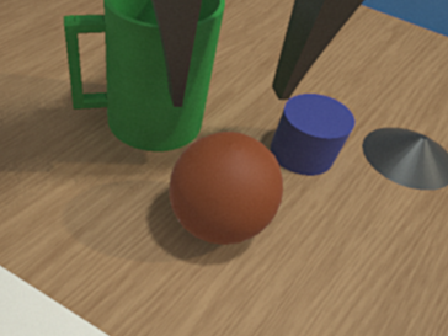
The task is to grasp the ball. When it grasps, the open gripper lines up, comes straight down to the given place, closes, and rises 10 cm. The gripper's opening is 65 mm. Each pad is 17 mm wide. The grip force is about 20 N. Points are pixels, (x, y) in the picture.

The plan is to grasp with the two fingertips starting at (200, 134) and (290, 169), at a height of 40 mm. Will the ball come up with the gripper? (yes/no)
no
